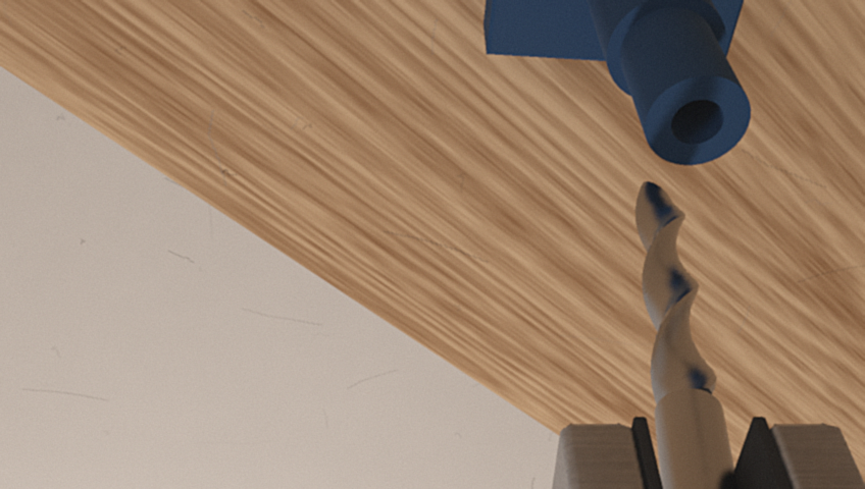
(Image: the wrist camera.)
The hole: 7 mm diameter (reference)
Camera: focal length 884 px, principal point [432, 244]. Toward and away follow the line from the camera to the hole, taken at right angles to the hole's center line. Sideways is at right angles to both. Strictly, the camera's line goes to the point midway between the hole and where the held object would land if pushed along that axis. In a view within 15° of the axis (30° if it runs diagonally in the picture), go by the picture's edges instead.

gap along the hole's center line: 2.7 mm
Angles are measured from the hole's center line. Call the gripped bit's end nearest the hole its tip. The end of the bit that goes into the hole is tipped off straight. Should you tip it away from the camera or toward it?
toward
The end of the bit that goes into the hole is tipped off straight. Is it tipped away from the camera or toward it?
away
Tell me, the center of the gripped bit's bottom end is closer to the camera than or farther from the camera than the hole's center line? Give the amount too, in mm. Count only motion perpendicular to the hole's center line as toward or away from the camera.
farther, 7.9 mm
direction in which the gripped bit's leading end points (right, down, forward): [0.14, -0.53, 0.84]
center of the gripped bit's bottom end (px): [657, 198]
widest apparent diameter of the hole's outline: 55 px
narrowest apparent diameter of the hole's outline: 42 px
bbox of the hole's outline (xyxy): [671, 99, 723, 144]
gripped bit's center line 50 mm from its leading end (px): [695, 459]
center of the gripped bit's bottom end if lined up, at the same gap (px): [702, 132]
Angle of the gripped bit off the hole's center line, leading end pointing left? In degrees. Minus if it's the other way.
-4
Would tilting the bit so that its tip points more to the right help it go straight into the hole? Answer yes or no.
no
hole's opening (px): [697, 122]
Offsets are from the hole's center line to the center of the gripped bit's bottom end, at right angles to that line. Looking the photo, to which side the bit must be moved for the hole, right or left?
Right
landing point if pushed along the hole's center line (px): [653, 187]
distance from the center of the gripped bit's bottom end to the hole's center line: 11.6 mm
